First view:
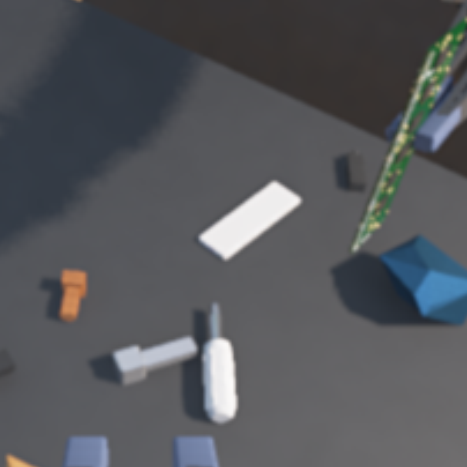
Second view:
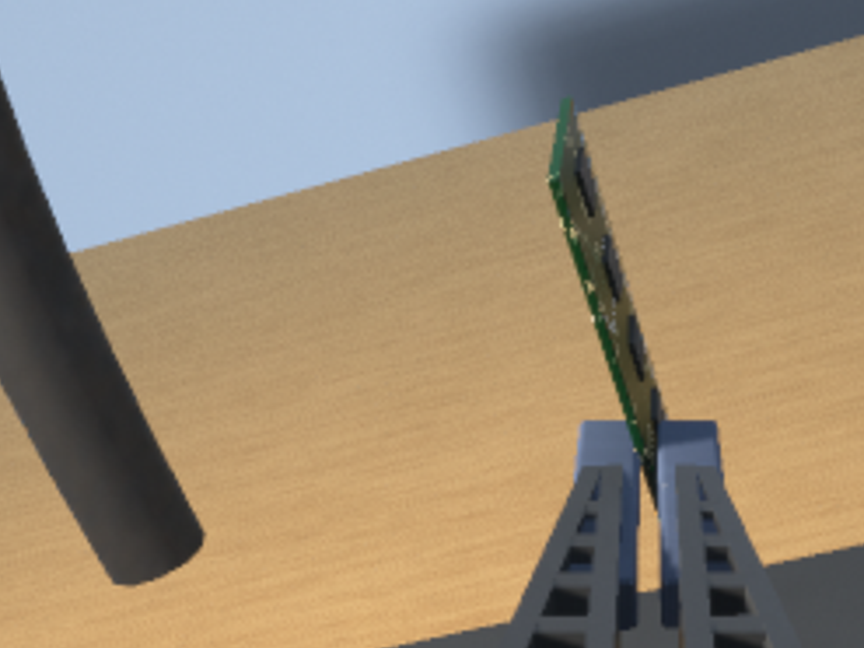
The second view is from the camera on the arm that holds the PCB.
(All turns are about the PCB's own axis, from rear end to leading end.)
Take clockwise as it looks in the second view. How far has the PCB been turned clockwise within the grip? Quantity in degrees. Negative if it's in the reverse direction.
-14
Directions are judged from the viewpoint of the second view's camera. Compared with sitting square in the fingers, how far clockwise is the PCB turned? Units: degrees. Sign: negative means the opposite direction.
-14
